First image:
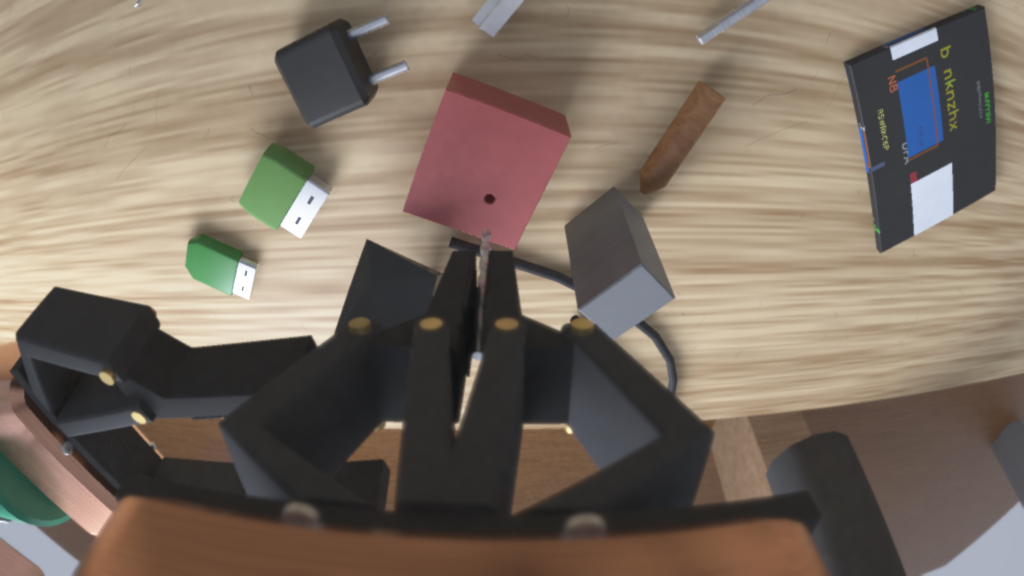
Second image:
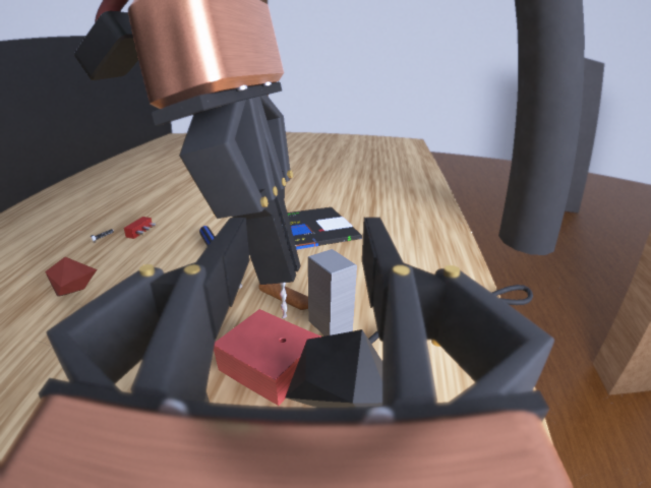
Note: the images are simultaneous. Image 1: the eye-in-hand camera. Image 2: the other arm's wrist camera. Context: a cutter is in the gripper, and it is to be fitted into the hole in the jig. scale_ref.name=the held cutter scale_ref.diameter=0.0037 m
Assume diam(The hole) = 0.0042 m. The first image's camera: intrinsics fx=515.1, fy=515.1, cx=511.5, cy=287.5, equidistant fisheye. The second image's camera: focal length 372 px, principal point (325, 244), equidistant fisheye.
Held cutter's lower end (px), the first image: (487, 231)
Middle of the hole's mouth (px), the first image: (489, 199)
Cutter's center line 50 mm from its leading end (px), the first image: (480, 329)
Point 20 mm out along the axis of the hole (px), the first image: (487, 226)
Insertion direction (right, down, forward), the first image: [0.00, -0.61, 0.79]
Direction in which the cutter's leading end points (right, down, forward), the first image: [0.00, -0.61, 0.79]
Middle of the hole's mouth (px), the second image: (282, 340)
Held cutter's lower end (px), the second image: (284, 317)
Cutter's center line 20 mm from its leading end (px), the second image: (282, 289)
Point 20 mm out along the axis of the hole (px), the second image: (280, 315)
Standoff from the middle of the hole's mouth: 19.5 mm
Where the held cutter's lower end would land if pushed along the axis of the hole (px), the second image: (285, 340)
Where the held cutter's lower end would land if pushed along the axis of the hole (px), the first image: (489, 204)
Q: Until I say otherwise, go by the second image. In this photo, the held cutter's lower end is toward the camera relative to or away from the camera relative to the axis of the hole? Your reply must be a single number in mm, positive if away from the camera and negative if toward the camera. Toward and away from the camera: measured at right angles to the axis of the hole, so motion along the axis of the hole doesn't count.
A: -1.0
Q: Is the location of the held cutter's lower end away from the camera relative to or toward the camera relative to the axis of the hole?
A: Toward
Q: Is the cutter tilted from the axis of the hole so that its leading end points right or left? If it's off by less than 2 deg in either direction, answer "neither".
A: neither
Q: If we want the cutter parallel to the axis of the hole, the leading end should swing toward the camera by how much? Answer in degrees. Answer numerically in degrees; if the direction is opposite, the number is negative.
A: 0.0
